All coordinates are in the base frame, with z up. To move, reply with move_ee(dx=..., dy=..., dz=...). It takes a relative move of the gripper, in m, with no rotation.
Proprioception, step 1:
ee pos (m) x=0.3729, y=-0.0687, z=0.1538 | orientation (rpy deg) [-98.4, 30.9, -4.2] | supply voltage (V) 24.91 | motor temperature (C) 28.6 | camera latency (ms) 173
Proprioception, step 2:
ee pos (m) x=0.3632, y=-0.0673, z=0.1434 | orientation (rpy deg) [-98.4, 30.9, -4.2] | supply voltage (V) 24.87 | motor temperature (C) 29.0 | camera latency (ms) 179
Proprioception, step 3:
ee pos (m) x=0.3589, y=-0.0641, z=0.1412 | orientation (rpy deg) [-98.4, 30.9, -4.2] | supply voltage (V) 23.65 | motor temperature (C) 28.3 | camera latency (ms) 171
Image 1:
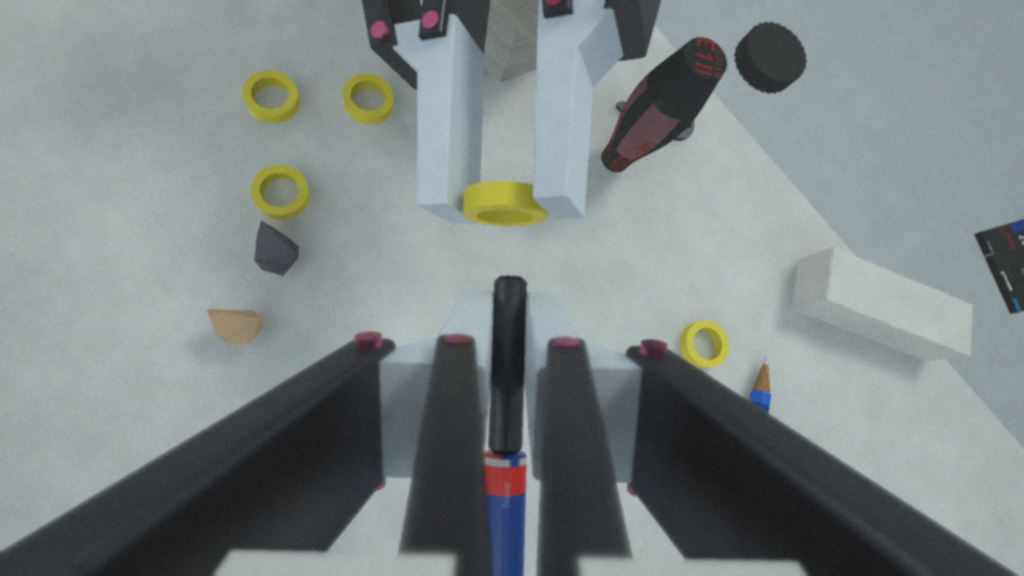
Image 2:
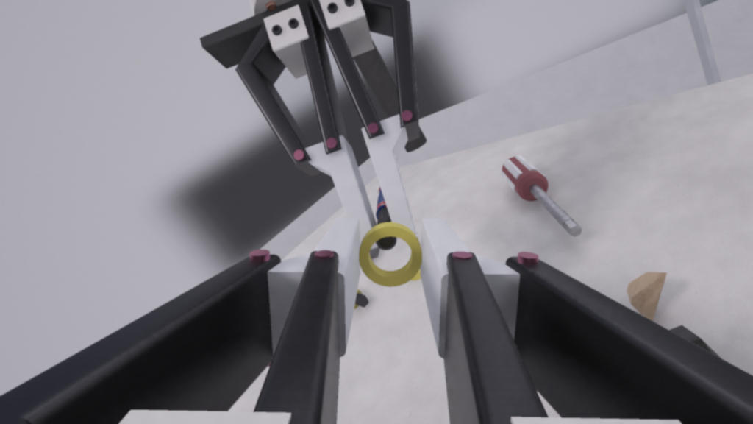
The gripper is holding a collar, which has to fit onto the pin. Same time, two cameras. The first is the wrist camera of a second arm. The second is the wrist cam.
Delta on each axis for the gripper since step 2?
x=-0.0043, y=0.0032, z=-0.0022
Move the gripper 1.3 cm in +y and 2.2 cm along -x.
move_ee(dx=-0.0220, dy=0.0130, dz=0.0000)
